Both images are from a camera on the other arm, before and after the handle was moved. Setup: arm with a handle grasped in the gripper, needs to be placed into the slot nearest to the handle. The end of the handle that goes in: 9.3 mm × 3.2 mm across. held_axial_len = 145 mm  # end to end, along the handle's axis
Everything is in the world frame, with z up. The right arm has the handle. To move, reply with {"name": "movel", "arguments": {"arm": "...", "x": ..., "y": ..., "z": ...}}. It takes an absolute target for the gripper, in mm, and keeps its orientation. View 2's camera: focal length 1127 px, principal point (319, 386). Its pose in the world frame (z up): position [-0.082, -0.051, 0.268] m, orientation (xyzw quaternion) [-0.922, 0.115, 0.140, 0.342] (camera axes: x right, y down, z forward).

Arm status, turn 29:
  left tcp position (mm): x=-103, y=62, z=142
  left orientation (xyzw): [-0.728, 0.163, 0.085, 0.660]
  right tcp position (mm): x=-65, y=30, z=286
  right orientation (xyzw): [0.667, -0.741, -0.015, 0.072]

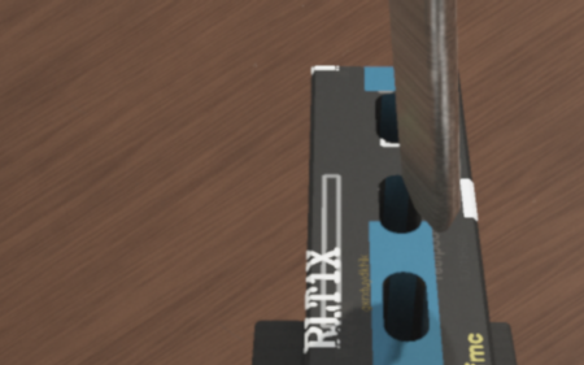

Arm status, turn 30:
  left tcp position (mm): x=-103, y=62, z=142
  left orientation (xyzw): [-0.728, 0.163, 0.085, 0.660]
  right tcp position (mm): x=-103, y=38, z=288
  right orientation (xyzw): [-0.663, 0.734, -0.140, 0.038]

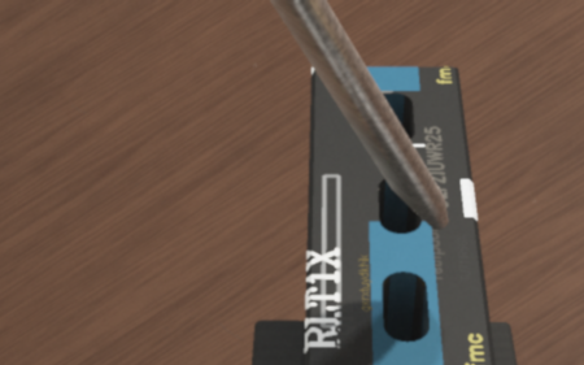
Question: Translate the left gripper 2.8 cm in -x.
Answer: {"name": "movel", "arguments": {"arm": "left", "x": -131, "y": 62, "z": 142}}
